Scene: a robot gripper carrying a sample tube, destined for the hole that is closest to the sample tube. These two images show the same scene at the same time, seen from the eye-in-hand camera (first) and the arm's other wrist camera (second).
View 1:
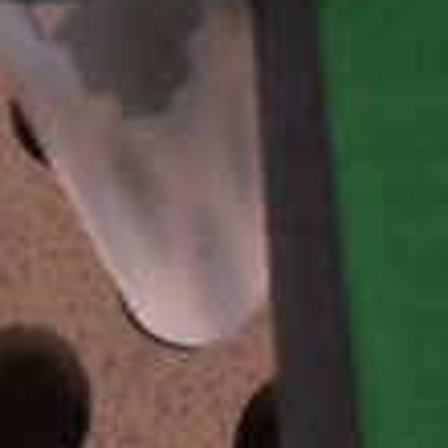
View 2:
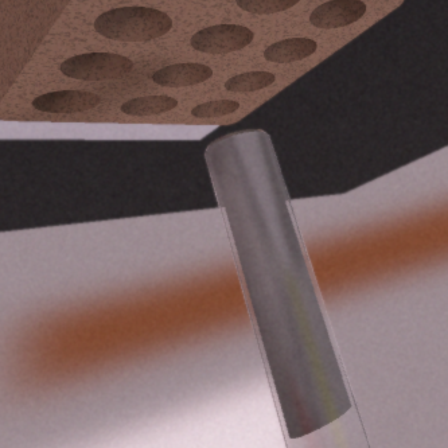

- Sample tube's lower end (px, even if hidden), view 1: (196, 255)
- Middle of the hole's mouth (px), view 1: (185, 267)
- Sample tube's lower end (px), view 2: (236, 141)
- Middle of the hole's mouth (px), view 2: (222, 39)
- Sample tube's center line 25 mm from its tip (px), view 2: (268, 247)
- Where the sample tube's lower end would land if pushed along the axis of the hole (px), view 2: (217, 33)
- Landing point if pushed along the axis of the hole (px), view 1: (182, 307)

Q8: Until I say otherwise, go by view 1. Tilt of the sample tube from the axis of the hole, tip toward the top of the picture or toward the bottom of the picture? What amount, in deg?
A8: 0°

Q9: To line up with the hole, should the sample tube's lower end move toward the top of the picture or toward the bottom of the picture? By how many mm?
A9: 3.8 mm up

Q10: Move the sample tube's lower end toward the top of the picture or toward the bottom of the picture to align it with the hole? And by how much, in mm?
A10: 3.8 mm up
